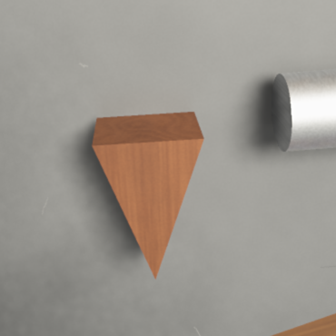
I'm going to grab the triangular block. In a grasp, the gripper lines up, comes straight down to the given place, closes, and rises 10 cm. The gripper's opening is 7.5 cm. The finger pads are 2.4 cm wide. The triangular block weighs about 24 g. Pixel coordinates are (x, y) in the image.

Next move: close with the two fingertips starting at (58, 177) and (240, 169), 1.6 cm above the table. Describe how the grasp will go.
It's held firmly, and lifts cleanly.
